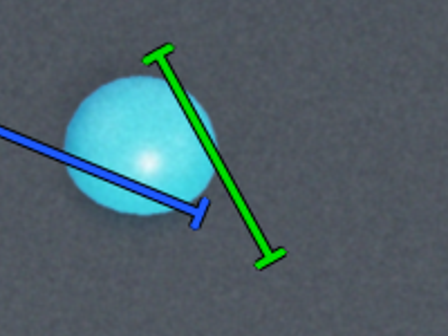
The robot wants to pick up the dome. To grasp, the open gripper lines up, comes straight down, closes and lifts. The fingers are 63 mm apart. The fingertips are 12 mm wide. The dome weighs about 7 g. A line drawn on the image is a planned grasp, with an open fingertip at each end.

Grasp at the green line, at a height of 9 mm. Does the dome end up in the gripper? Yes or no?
No
